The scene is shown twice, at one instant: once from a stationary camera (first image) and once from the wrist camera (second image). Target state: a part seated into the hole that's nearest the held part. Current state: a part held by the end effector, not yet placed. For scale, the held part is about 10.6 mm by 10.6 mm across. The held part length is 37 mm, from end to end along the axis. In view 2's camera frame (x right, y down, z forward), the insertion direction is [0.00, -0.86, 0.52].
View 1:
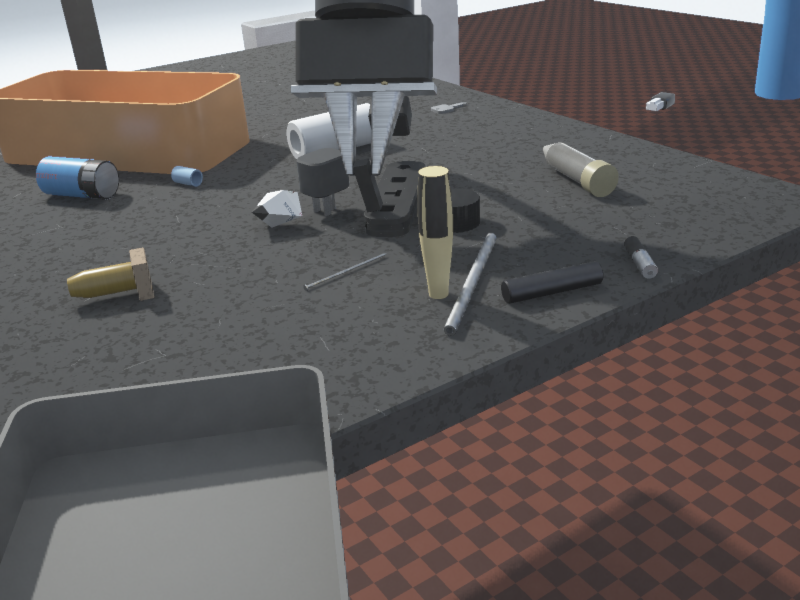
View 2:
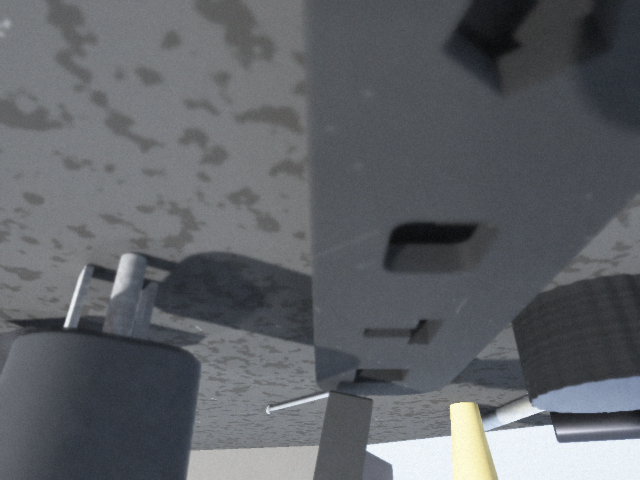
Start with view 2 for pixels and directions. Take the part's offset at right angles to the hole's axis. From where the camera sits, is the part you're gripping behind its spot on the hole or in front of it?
Behind
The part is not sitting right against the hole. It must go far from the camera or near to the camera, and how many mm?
Near to the camera, by 7.1 mm.
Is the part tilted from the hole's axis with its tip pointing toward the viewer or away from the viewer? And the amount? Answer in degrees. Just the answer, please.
4.0° toward
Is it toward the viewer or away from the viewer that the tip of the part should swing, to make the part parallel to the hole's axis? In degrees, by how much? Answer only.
4.0° away
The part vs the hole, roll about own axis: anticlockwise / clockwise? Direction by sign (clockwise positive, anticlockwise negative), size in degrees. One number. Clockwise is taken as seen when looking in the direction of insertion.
0.0
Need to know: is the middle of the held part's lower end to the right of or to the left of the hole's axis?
Left
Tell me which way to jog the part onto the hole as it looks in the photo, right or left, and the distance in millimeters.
Right, 7.6 millimeters
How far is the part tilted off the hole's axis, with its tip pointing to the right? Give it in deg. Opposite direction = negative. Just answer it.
+11.9
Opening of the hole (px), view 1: (386, 207)
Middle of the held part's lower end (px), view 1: (375, 208)
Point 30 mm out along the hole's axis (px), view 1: (383, 169)
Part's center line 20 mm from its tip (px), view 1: (367, 184)
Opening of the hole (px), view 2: (380, 376)
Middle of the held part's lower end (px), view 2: (350, 397)
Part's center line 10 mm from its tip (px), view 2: (343, 440)
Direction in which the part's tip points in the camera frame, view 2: [0.20, -0.88, 0.43]
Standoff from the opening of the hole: 3.1 mm
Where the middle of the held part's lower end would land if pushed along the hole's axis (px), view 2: (349, 384)
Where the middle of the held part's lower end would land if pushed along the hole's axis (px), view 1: (375, 211)
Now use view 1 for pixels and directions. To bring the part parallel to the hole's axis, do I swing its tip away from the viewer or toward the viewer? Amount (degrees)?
2.7° toward
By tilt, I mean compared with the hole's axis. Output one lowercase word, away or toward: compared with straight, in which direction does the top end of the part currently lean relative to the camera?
toward
